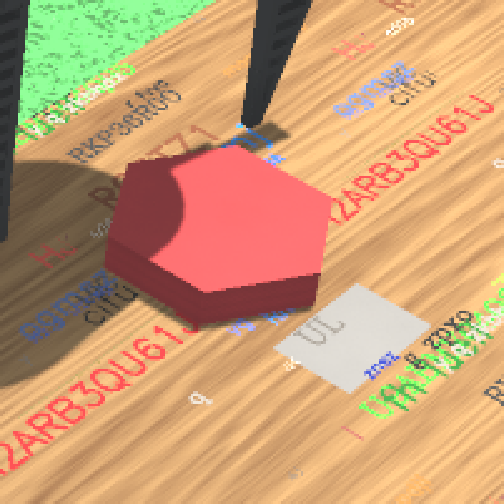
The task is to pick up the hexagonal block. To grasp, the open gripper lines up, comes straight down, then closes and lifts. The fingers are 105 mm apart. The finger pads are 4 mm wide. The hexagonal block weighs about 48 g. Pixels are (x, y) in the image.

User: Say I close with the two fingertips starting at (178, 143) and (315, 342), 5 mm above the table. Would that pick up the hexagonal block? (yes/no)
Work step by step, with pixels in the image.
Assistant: Way in: clear.
The fingers overlap it by 8 mm from their tips.
Width at the pads: 67 mm
Once gripped, the pads press on it head-on.
Weight: about 48 g
Center of mass: (219, 232), 7 mm horizontally from the middle of where it's gripped
The pads can hold that.
Answer: yes
